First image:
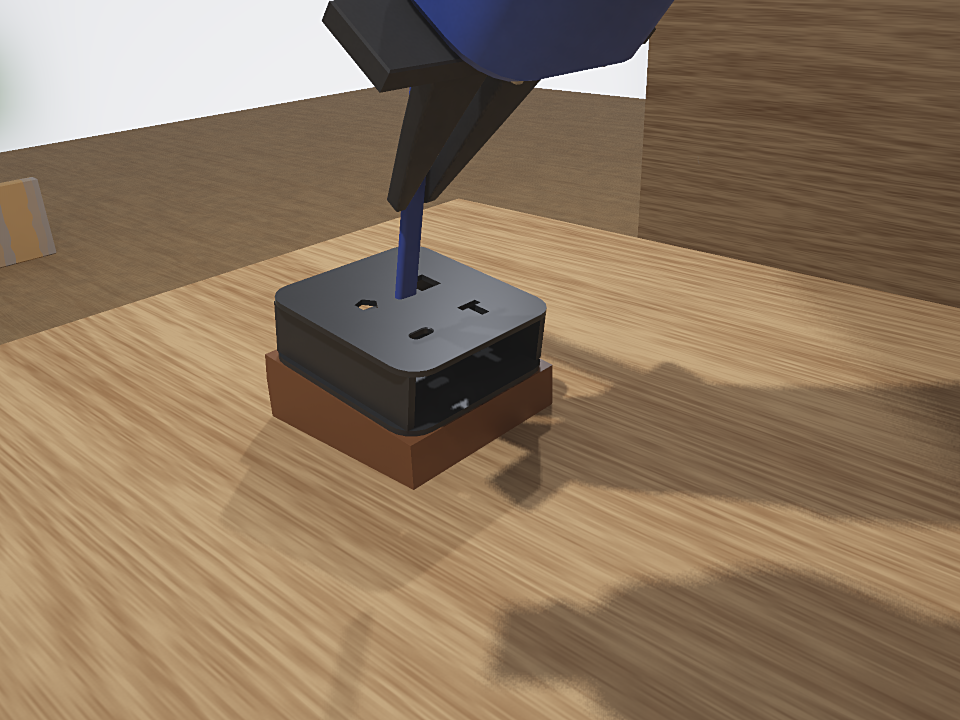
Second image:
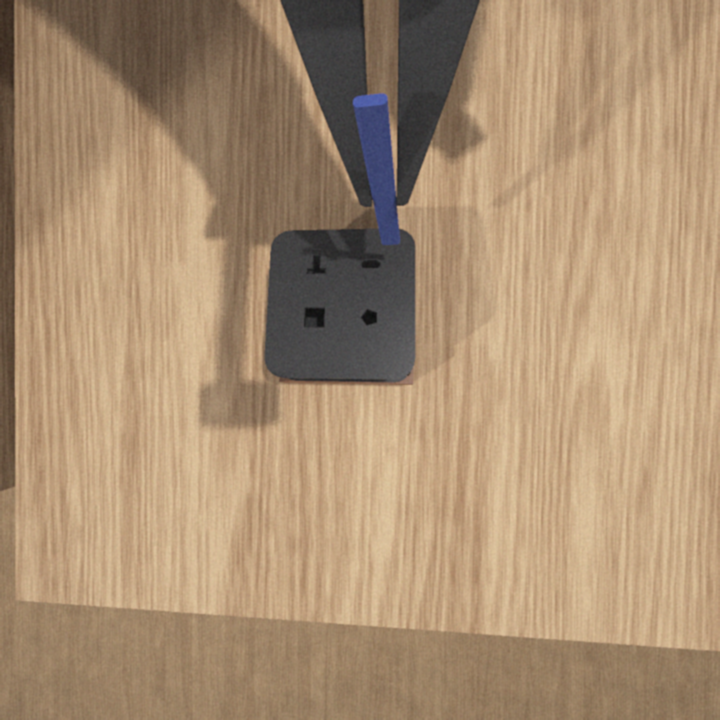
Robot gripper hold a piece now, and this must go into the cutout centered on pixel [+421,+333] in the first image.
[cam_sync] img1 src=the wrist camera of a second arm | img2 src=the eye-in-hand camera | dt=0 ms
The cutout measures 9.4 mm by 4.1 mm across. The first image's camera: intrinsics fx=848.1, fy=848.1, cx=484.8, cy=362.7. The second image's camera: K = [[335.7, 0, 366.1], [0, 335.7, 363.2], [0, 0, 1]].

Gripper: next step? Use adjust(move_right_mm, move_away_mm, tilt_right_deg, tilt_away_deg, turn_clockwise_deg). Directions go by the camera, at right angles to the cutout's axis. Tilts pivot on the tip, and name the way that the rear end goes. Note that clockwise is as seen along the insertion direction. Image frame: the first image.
adjust(5.5, 8.7, -3, -3, 0)
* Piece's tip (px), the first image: (405, 295)
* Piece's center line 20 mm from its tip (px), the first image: (410, 235)
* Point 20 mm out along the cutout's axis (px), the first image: (423, 279)
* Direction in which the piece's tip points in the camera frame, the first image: [-0.11, 0.87, 0.47]
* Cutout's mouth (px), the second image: (370, 263)
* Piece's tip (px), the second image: (390, 241)
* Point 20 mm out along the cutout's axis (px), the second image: (367, 245)
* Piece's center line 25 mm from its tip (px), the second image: (386, 209)
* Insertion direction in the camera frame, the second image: [0.08, 0.12, 0.99]
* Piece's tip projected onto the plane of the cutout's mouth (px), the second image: (390, 259)
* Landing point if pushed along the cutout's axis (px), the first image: (404, 345)
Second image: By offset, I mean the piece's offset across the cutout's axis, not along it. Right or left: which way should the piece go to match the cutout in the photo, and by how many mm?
Left, 10.2 mm
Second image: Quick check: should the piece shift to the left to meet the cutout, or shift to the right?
It should shift to the left.
